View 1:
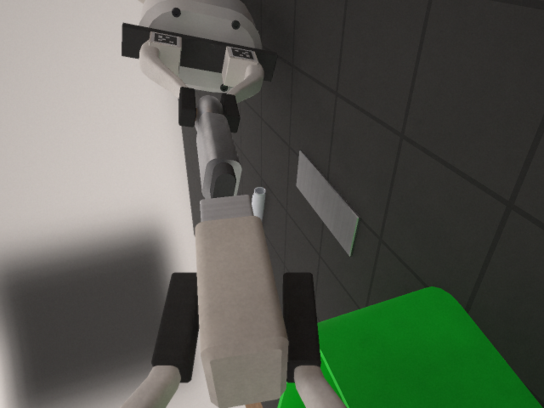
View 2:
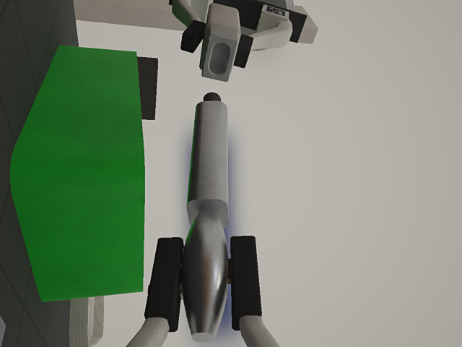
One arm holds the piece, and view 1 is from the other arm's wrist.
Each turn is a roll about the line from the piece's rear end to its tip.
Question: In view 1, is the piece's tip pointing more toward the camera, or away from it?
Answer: Toward
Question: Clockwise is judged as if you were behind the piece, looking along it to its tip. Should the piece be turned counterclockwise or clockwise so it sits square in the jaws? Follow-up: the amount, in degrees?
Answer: 0 degrees
